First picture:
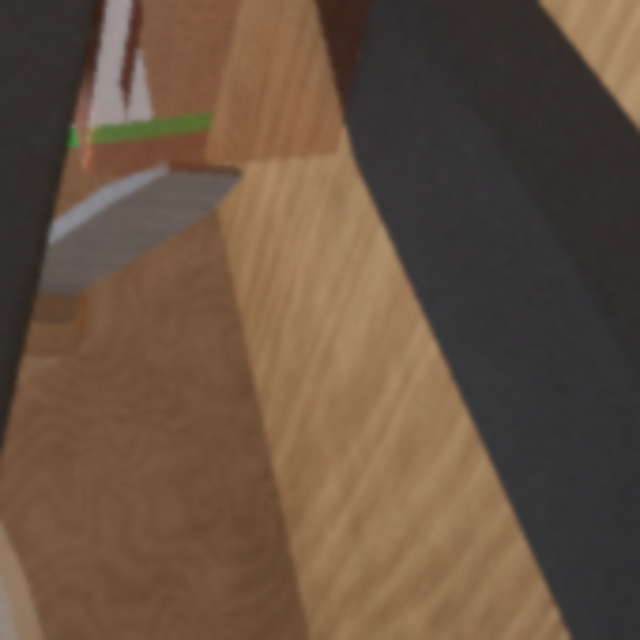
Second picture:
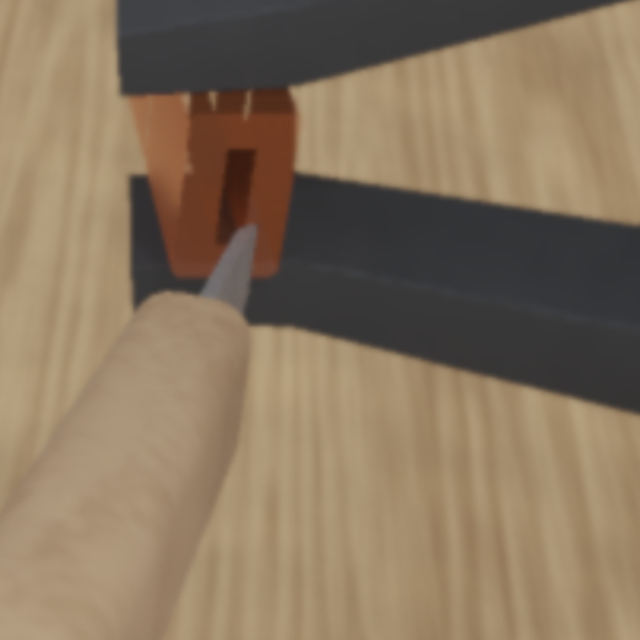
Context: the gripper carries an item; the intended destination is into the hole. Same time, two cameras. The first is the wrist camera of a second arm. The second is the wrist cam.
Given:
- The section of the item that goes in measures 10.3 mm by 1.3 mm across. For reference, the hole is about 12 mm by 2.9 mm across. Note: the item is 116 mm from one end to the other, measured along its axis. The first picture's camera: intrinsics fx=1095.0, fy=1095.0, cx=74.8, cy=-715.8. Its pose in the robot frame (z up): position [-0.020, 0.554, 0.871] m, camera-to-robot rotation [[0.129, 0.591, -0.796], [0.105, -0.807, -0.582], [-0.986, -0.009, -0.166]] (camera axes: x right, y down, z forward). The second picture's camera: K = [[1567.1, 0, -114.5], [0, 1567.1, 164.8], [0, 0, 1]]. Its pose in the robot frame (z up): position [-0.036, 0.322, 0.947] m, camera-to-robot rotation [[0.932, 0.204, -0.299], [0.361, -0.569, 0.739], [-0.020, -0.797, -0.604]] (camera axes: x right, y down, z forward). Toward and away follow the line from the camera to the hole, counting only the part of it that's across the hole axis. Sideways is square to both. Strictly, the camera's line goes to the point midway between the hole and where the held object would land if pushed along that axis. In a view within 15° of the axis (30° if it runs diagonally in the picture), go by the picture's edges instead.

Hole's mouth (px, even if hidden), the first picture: (195, 94)
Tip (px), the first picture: (206, 168)
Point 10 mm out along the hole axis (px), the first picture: (178, 189)
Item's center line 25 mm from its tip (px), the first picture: (65, 260)
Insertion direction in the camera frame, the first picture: [0.11, -0.96, -0.24]
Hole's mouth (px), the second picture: (235, 198)
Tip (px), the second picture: (249, 259)
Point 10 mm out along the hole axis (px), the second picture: (254, 256)
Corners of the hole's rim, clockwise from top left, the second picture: (227, 149), (256, 149), (242, 245), (214, 245)
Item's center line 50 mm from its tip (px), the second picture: (144, 462)
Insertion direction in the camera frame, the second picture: [0.00, -0.55, 0.83]
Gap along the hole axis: 8 mm
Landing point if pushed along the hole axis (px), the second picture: (234, 214)
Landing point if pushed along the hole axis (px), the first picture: (220, 94)
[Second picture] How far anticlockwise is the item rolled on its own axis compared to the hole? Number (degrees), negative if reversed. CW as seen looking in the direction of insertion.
-1
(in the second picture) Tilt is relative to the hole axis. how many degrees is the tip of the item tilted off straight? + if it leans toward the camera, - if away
-25°
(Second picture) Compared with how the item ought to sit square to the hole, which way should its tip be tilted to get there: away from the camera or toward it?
Toward it
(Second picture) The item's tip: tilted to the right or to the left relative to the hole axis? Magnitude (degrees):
Right, 13 deg
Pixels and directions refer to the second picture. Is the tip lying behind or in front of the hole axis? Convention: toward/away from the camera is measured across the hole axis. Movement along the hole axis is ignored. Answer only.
Behind
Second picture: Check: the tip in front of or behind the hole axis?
Behind
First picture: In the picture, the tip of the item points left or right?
right
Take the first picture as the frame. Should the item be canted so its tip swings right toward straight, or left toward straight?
Left
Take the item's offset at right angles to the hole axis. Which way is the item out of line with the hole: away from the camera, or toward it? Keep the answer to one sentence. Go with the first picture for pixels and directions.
It is out of line away from the camera.
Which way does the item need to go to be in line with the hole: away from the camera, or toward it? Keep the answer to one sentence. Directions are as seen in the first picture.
It needs to go toward the camera.
